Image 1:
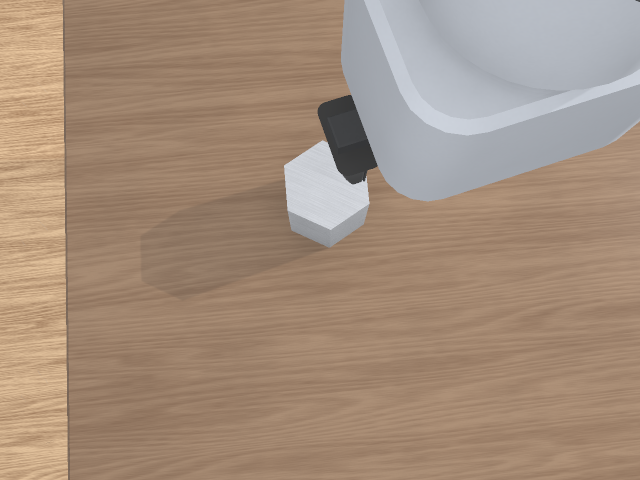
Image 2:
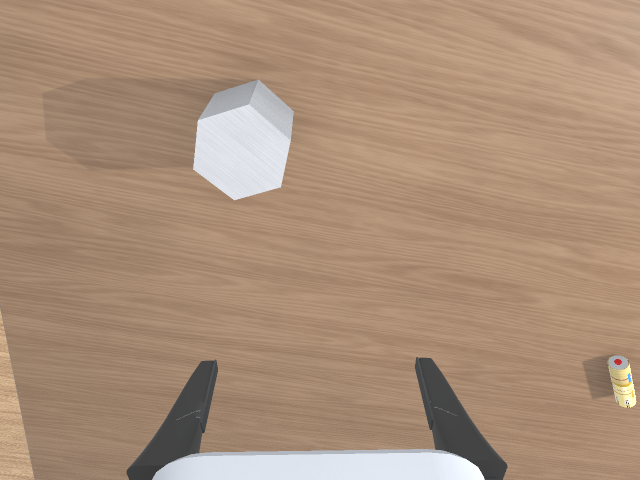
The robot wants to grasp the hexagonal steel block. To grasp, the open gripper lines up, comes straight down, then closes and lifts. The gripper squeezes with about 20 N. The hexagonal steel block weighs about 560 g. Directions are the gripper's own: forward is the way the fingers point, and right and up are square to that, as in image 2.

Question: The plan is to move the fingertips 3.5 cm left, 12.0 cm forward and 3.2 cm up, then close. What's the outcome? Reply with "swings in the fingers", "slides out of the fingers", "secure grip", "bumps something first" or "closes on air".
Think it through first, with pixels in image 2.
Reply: Open fingertips: (180, 141) and (310, 140)
Their height above the table: 2.6 cm
Way in: clear.
The fingers overlap it by 1.8 cm from their tips.
Width at the pads: 4.5 cm
Once gripped, the pads press on it about 15° from head-on.
Weight: about 560 g
Center of mass: (246, 138), 0.1 cm horizontally from the middle of where it's gripped
The pads can hold that.
Answer: secure grip
